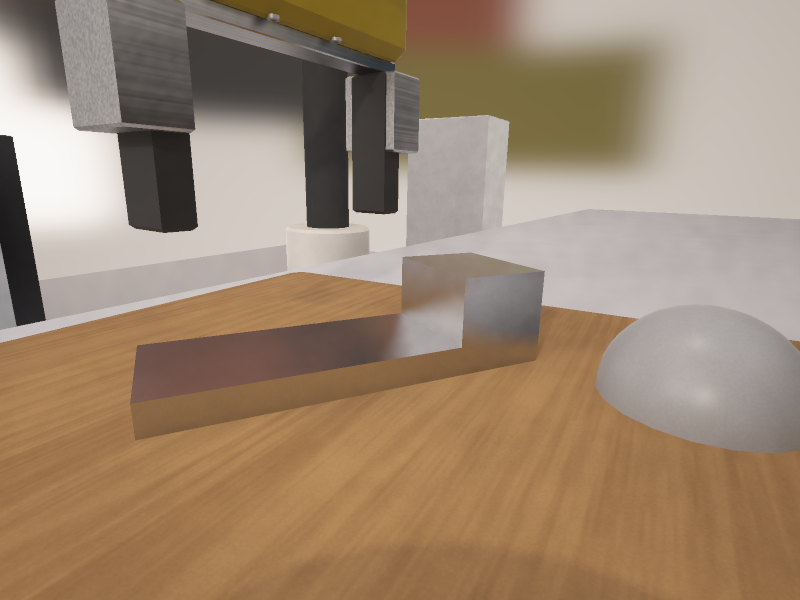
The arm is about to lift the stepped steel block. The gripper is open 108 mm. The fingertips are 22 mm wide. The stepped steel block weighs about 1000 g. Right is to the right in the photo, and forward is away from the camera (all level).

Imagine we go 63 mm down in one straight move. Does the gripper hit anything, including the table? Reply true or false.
true
